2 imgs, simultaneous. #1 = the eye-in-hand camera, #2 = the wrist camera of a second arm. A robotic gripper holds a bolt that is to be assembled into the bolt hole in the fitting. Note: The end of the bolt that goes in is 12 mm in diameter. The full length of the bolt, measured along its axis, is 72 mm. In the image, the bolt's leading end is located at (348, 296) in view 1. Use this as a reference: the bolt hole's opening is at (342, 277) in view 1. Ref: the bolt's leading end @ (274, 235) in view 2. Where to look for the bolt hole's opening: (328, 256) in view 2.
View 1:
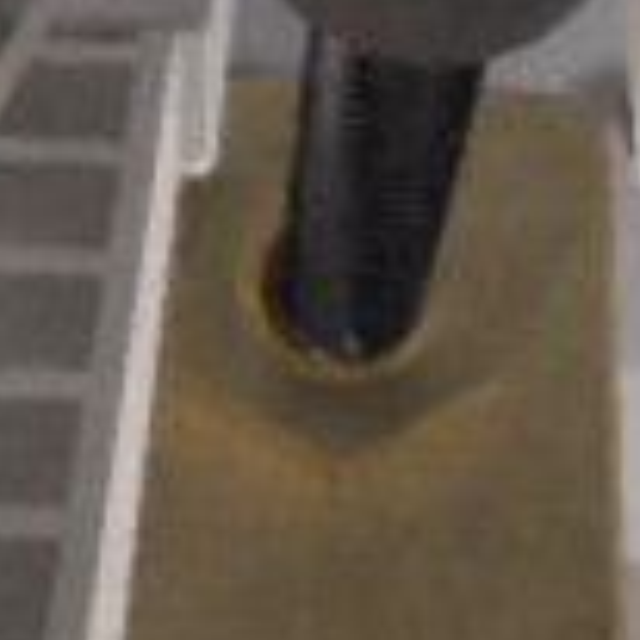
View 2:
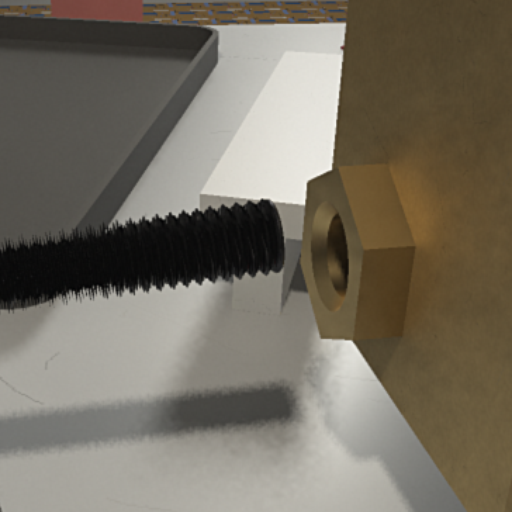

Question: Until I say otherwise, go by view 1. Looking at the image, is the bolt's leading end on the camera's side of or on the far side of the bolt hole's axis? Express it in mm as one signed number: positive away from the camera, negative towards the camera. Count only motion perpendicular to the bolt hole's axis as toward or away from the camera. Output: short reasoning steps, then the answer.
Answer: View 1: tip at (348, 296), bolt hole at (342, 277)
View 2: tip at (274, 235), bolt hole at (328, 256)
Let g be the gap along the axis, d the offset away from view 1's camera, and s the offset to the right in view 1
s ≈ 0.8 mm
In view 1 it looks -1.3 mm out along the axis: 0.31 g + 0.95 d - 0.01 s = -1.3
In view 2 it looks 7.9 mm out along the axis: 0.95 g + 0.2 d + 0.25 s = 7.9
Solving: g = 9.0 mm, d = -4.3 mm
Answer: -4.3

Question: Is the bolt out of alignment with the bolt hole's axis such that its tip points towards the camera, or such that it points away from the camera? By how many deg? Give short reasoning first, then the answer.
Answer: If it were straight, the bolt would be seen about 18° from end-on
It's seen about 23° from end-on
Its rear end leans 23 - 18 = 5° away from the camera, so its tip points towards the camera
Answer: 5 degrees towards
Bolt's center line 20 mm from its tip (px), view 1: (369, 189)
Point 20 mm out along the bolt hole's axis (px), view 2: (204, 266)
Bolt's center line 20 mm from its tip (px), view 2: (146, 254)
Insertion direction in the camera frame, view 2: [0.99, -0.08, 0.12]
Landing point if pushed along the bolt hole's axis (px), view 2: (331, 231)
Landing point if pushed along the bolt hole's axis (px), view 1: (340, 330)
